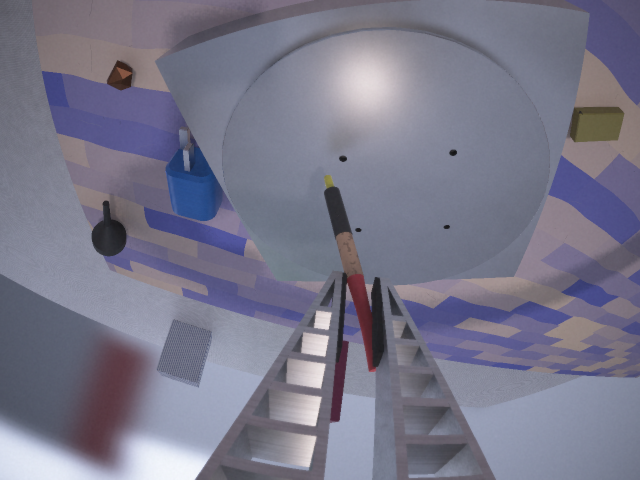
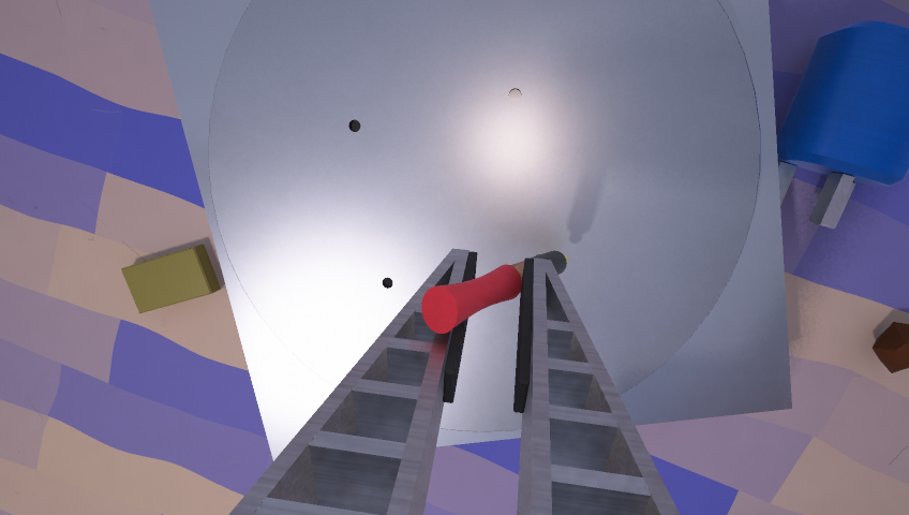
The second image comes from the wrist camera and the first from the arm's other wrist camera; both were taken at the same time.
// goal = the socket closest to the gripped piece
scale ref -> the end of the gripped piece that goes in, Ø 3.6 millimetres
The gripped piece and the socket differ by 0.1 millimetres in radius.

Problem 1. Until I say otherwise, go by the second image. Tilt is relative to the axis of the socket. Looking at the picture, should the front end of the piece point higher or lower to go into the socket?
higher
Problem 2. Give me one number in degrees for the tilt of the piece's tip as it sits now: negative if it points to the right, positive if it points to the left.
-18°
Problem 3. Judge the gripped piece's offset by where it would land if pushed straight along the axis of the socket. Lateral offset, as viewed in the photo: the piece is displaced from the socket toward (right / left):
Right
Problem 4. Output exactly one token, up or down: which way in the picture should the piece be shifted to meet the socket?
down
